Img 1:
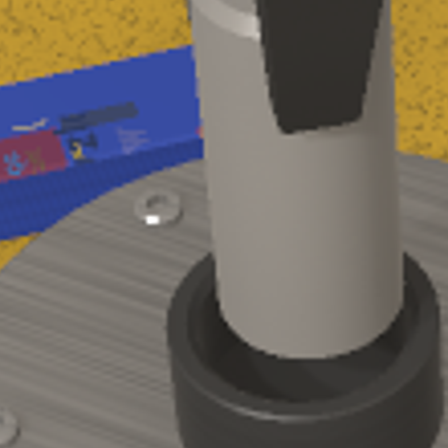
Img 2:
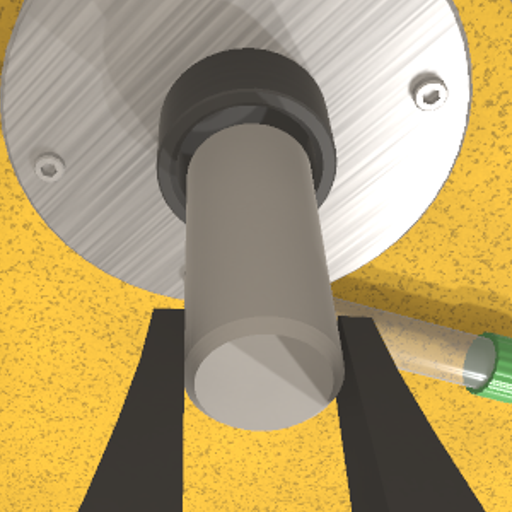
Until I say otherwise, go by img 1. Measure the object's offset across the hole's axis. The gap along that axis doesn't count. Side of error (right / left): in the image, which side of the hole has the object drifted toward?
Right
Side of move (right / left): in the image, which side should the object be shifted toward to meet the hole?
Left
